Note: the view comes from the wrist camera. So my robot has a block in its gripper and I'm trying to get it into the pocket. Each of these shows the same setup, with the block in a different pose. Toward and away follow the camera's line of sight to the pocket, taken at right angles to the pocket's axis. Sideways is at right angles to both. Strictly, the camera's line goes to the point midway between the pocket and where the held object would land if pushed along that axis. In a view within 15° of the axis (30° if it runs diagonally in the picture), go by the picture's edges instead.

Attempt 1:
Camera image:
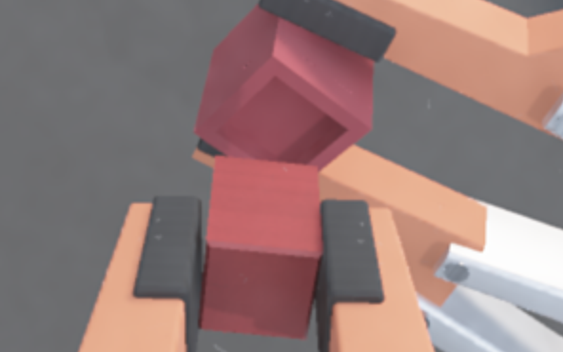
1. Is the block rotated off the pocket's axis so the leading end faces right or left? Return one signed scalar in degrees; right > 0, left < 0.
-4

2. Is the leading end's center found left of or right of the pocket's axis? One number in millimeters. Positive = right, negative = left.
-2

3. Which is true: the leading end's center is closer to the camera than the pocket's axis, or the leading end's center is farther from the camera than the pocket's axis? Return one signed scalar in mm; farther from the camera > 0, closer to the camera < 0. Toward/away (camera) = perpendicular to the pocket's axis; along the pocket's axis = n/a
-1

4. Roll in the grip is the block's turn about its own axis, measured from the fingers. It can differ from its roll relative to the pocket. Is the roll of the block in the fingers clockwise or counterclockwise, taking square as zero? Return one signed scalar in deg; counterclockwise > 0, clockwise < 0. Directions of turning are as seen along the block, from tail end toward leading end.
-6

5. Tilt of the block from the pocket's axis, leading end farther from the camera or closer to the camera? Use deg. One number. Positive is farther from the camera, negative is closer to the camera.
10
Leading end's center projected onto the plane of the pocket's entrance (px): (272, 123)
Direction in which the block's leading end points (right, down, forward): [0.02, -0.56, 0.82]
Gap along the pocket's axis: 18 mm

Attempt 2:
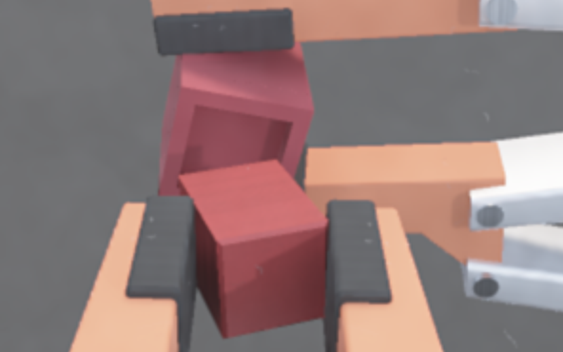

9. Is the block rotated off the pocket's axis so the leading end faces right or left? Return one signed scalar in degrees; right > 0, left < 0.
-15

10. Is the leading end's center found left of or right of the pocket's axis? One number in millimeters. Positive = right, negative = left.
-1

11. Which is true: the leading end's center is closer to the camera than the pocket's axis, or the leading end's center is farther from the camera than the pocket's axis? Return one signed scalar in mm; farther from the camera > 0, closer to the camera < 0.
2

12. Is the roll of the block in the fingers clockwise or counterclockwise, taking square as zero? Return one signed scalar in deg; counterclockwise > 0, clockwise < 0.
3

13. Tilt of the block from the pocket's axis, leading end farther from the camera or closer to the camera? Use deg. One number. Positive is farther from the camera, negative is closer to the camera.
9
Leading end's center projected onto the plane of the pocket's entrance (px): (227, 166)
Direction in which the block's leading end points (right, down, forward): [-0.30, -0.42, 0.85]
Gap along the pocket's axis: 12 mm

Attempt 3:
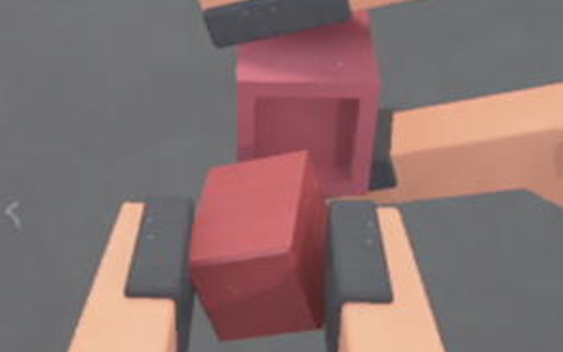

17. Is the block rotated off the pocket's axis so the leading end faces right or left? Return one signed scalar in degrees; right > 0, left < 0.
8

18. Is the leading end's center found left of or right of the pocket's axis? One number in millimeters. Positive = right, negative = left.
-5

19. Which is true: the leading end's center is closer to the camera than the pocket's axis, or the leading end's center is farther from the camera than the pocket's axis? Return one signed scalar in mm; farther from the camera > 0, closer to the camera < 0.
4

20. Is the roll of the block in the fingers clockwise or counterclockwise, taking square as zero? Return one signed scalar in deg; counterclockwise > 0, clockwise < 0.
19

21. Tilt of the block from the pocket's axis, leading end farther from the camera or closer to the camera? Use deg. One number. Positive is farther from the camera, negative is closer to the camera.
0
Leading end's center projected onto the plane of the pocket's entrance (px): (273, 162)
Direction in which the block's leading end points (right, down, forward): [0.14, -0.63, 0.77]
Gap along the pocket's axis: 9 mm

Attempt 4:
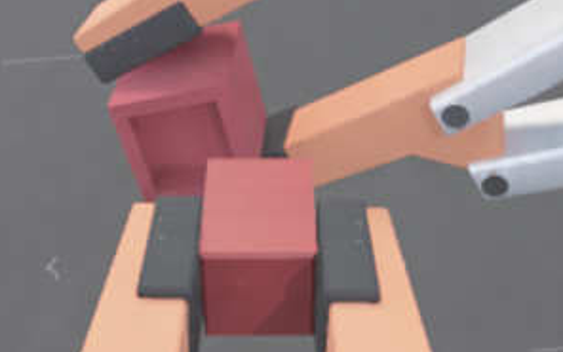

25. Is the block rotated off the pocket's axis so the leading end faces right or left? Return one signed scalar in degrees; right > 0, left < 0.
-3

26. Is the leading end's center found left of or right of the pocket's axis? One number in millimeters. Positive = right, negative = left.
13

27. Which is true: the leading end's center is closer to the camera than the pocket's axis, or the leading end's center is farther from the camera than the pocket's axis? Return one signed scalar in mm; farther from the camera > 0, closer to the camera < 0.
-7

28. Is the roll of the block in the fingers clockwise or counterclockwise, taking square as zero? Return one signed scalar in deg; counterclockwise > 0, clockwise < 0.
2

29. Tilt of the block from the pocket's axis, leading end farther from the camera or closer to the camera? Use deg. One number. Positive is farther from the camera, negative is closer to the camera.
-1
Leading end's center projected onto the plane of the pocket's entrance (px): (268, 124)
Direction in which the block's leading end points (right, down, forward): [0.02, -0.62, 0.79]
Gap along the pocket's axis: 21 mm

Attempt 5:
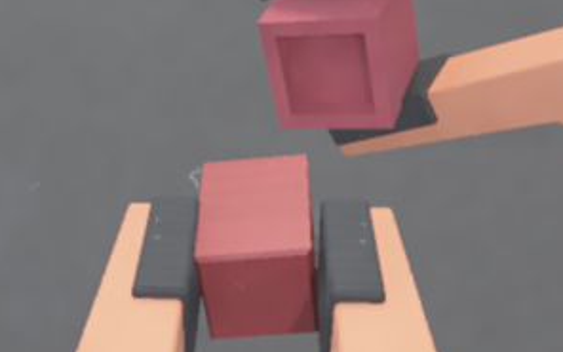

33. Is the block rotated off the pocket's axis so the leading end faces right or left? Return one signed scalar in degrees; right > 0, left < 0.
-16

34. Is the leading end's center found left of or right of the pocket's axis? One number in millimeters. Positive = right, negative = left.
0

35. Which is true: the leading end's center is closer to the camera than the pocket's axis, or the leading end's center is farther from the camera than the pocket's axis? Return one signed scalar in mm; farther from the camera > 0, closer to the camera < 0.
3

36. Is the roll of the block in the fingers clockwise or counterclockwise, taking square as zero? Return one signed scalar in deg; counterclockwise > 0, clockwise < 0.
7

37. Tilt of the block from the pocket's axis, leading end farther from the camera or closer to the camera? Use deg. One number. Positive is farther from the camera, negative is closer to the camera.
8
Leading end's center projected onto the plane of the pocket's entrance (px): (318, 89)
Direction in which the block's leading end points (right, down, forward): [0.02, -0.62, 0.79]
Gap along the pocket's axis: 31 mm

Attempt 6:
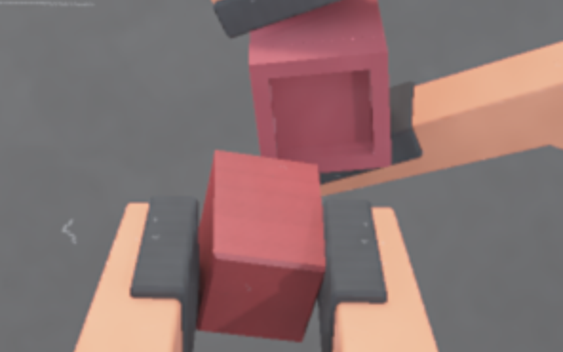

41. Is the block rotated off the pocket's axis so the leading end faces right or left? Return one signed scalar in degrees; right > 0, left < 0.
-2

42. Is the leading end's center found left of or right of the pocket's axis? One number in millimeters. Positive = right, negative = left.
-10

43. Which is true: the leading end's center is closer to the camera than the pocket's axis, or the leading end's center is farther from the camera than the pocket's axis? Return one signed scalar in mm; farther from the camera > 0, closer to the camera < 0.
4

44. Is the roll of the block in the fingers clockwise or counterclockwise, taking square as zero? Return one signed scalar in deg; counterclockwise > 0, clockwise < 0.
-10

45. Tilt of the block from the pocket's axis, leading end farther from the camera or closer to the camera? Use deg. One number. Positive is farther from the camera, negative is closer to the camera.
-4
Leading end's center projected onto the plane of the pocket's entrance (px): (257, 141)
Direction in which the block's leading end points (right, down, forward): [-0.02, -0.66, 0.75]
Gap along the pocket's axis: 14 mm

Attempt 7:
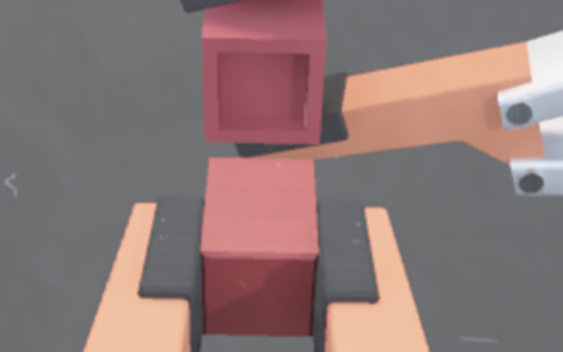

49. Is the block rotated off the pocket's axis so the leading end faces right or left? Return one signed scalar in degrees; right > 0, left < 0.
0

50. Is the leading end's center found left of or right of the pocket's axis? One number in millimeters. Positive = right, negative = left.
0

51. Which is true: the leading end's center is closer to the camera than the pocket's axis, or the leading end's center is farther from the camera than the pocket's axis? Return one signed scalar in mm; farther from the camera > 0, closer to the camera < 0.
0

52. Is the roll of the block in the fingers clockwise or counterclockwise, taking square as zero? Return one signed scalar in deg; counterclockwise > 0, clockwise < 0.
0

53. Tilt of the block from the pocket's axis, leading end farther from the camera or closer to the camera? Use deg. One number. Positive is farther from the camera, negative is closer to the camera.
0
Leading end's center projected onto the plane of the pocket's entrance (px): (262, 93)
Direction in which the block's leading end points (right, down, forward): [0.02, -0.62, 0.79]
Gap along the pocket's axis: 30 mm

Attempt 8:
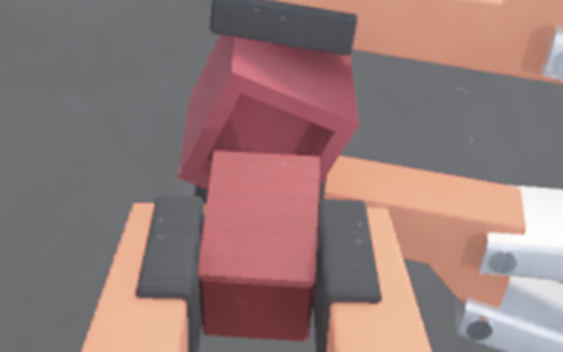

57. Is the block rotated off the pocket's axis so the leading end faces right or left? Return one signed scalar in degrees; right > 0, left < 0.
3

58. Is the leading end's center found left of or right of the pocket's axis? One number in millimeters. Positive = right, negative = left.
0

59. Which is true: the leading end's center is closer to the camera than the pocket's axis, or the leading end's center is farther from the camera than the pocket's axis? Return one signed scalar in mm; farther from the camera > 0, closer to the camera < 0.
0

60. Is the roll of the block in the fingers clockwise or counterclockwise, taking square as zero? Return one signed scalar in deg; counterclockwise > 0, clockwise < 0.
0

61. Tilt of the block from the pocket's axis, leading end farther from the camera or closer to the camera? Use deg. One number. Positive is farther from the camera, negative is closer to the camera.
-15
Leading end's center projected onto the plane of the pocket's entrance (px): (266, 153)
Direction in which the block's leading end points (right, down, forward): [0.07, -0.79, 0.60]
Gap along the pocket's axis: 8 mm
